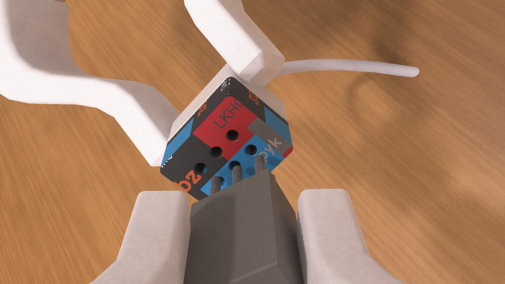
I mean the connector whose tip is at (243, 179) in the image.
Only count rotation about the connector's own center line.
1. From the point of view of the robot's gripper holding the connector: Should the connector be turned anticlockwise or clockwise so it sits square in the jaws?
clockwise
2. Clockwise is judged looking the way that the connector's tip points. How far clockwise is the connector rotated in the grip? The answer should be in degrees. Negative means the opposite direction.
-28
